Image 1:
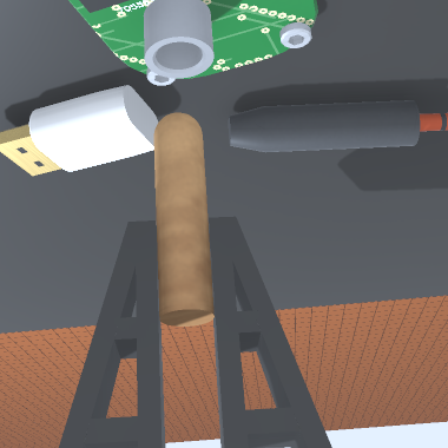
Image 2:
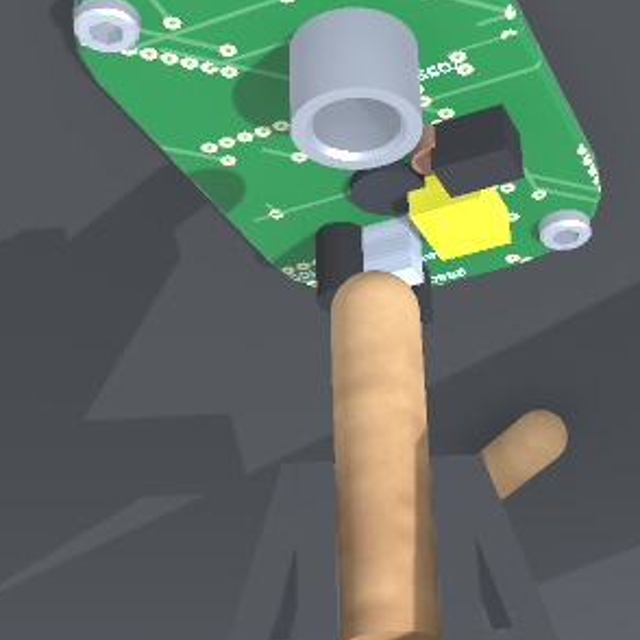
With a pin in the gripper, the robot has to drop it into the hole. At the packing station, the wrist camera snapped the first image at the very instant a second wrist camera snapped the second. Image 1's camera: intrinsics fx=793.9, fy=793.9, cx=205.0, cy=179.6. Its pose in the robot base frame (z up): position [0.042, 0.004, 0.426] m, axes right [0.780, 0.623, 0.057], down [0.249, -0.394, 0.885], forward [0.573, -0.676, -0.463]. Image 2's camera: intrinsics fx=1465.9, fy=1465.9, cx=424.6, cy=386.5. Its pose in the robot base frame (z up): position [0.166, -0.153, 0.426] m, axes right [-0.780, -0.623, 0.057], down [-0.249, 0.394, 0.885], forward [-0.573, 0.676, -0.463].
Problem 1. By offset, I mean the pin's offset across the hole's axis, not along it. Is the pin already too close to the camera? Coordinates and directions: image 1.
Yes
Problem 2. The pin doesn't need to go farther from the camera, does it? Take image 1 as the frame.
Yes, it does.
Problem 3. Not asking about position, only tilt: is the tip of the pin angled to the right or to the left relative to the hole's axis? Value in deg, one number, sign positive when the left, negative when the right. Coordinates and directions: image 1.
0
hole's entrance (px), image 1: [179, 58]
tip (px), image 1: [177, 116]
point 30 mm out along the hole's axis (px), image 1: [188, 232]
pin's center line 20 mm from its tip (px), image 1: [183, 241]
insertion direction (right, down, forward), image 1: [-0.06, -0.88, 0.46]
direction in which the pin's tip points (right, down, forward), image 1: [-0.06, -0.88, 0.46]
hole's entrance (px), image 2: [356, 130]
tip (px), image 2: [373, 277]
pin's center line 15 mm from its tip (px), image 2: [381, 446]
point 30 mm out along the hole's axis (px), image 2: [371, 459]
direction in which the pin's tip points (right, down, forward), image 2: [-0.06, -0.88, 0.46]
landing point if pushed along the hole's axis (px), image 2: [367, 150]
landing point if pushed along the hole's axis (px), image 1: [173, 47]
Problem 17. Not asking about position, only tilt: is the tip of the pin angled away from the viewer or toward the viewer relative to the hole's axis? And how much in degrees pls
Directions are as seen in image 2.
0°
